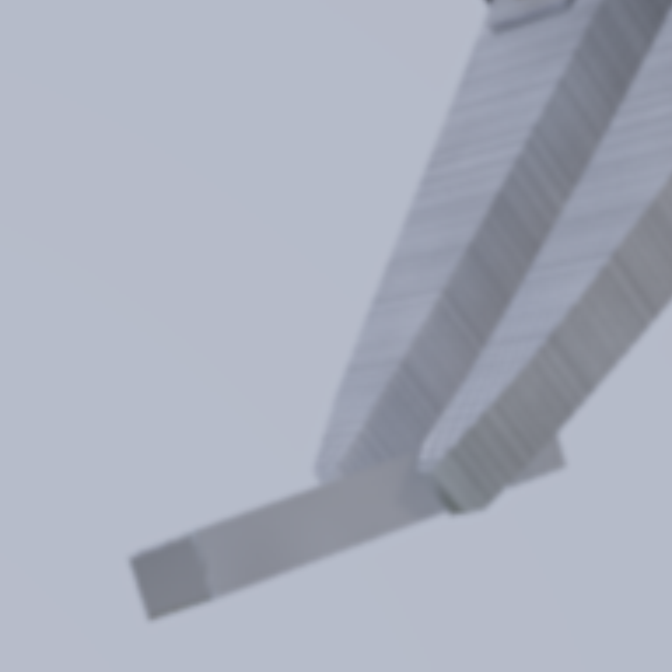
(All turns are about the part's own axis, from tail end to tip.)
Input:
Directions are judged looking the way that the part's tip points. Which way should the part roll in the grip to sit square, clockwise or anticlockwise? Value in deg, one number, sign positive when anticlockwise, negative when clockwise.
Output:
10
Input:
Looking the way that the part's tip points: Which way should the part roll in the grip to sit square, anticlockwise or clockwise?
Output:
anticlockwise
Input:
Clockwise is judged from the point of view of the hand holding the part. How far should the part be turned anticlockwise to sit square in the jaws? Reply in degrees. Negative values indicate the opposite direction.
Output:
10
